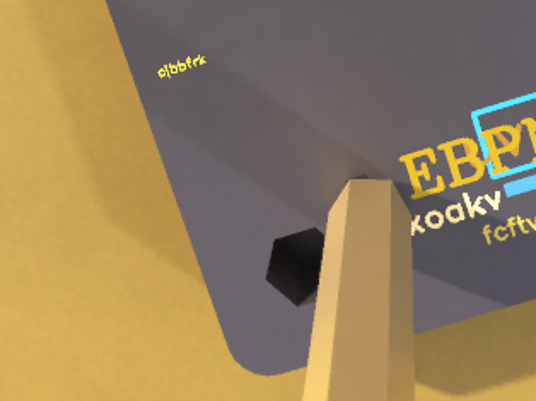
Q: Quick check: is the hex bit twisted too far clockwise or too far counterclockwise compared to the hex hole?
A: clockwise
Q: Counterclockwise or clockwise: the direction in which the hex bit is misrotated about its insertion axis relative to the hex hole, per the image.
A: clockwise
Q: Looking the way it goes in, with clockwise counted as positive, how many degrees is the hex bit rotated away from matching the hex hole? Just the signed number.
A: +19
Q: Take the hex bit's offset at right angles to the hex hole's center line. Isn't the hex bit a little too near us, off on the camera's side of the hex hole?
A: Yes
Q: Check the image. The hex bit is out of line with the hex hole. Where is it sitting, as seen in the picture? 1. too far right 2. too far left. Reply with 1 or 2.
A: 1
